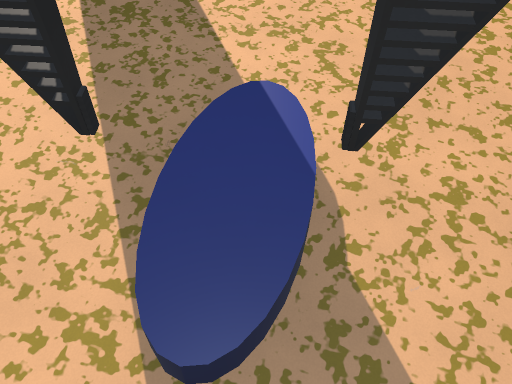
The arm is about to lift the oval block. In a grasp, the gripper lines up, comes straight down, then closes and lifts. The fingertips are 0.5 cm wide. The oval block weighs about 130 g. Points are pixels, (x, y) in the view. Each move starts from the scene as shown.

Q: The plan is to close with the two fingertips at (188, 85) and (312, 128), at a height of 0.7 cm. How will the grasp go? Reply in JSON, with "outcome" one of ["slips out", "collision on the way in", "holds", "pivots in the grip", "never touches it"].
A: {"outcome": "slips out"}

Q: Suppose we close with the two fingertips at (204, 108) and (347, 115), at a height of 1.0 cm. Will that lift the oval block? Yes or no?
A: No

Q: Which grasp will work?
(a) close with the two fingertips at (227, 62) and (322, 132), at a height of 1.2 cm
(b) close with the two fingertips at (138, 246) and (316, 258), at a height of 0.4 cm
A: (b)
